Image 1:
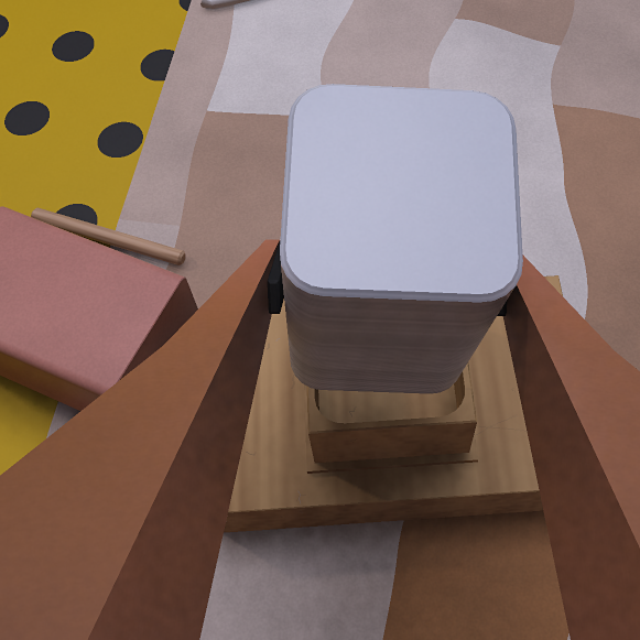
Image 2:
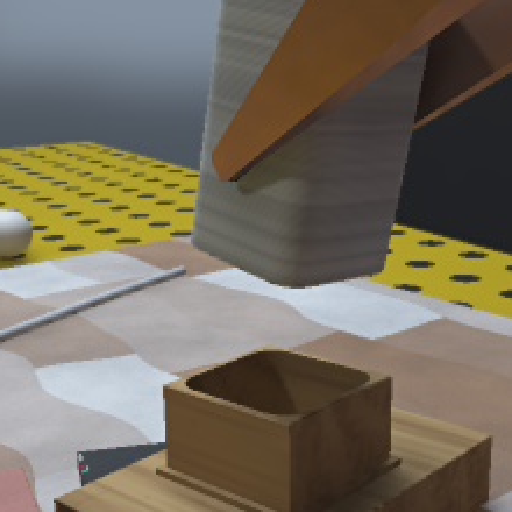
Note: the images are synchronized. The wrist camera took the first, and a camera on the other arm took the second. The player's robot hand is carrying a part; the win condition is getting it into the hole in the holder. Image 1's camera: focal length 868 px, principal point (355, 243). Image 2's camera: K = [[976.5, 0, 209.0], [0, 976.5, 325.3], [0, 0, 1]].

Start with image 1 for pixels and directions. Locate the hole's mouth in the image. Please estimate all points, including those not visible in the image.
(386, 350)
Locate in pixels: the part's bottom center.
(376, 310)
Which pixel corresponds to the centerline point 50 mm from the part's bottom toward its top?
(397, 208)
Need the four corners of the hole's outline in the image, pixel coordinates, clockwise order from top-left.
(310, 290), (450, 281), (468, 414), (315, 425)
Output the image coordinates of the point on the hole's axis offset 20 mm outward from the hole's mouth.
(386, 311)
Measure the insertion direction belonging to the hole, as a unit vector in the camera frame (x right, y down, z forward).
[0.03, 0.53, 0.85]
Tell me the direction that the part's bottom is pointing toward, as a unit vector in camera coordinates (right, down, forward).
[-0.04, 0.39, 0.92]
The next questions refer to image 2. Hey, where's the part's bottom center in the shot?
(286, 258)
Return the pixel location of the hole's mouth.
(277, 379)
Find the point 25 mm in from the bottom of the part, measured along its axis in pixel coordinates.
(304, 148)
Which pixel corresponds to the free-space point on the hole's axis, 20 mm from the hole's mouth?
(276, 299)
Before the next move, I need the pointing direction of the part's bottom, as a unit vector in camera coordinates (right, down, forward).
[-0.13, 0.93, 0.36]
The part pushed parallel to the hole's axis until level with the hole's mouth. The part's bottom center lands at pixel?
(287, 387)
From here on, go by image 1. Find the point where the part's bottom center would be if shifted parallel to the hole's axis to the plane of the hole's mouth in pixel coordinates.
(377, 370)
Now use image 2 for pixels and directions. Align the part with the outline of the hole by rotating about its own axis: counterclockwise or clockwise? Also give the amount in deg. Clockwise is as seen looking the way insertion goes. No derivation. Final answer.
counterclockwise, 5°
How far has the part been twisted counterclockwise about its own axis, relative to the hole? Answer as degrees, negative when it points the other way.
-5
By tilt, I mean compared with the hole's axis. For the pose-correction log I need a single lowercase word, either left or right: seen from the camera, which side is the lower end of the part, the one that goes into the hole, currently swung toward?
left
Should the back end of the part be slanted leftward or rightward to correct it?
It should be slanted leftward.
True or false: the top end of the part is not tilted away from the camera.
True
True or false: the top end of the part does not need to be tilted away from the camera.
False
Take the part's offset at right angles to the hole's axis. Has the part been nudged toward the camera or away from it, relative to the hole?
Toward it
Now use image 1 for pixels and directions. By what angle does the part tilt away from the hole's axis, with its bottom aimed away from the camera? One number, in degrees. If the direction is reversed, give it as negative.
9
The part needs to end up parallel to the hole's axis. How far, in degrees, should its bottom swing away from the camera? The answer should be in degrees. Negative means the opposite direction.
-9
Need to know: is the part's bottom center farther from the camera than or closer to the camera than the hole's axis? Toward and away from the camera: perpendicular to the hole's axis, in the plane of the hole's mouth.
closer
